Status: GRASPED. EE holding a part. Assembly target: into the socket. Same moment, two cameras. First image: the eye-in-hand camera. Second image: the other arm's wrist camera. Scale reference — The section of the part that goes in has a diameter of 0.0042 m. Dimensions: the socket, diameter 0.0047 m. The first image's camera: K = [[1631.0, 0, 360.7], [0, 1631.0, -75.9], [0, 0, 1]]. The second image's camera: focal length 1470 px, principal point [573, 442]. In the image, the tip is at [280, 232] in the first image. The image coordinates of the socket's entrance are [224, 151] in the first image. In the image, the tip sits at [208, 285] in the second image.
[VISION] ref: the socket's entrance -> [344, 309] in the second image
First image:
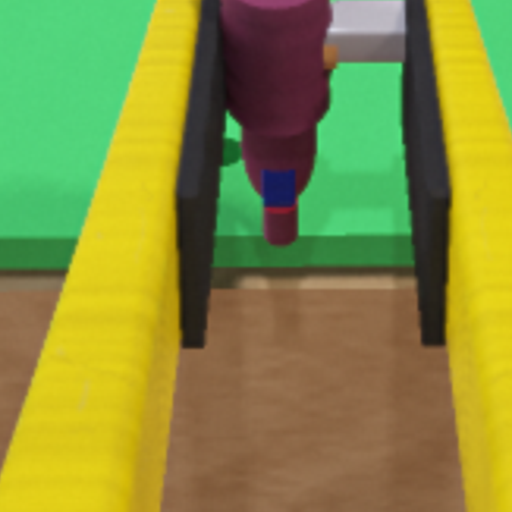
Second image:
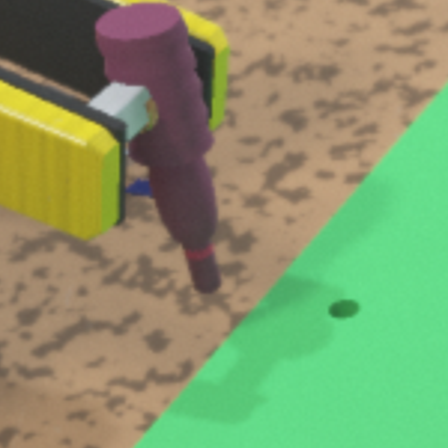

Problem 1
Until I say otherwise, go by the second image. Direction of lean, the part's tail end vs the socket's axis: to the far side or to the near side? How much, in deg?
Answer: 0°
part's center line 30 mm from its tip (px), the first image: [277, 50]
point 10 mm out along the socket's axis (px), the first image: [221, 97]
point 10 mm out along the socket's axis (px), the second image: [333, 252]
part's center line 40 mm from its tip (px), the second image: [140, 28]
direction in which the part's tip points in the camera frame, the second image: [0.05, 0.74, 0.67]
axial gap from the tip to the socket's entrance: 5.8 mm
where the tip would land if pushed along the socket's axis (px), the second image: [216, 317]
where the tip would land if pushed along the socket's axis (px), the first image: [281, 263]

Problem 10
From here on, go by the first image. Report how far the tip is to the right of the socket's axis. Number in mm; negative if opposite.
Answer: 6.3

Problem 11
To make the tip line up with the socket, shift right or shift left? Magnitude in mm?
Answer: left, 6.3 mm
